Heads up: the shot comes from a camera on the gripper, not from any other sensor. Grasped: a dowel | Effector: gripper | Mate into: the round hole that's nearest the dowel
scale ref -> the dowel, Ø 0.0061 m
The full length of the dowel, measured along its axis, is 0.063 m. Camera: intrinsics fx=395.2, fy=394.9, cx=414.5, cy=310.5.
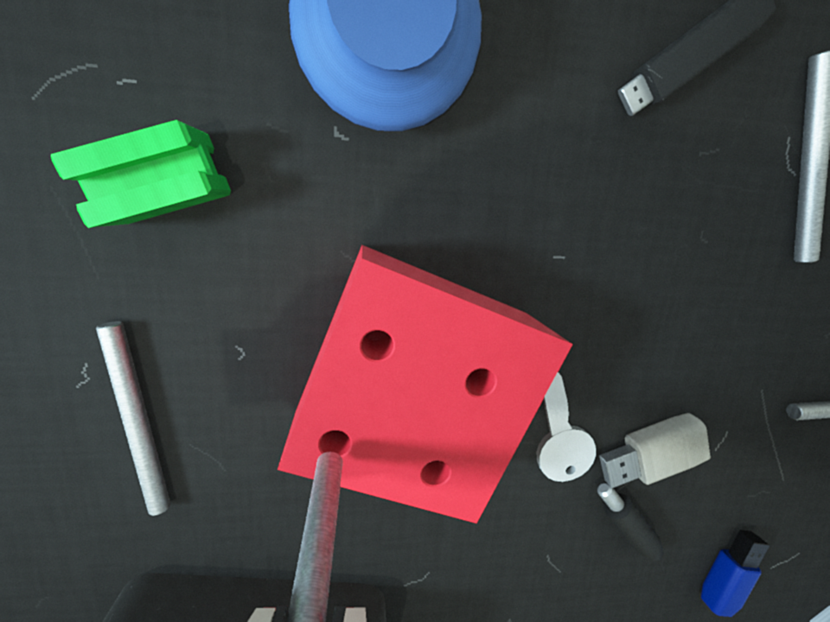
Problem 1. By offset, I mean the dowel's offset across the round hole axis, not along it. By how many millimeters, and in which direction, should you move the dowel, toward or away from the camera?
1.4 mm toward the camera

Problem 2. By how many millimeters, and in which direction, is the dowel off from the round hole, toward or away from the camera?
1.4 mm away from the camera

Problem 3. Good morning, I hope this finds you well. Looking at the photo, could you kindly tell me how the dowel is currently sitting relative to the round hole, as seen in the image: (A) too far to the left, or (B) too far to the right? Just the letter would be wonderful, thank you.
A

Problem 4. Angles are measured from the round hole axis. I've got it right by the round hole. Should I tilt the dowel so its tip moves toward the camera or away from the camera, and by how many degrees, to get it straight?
Tip away from the camera, 8°
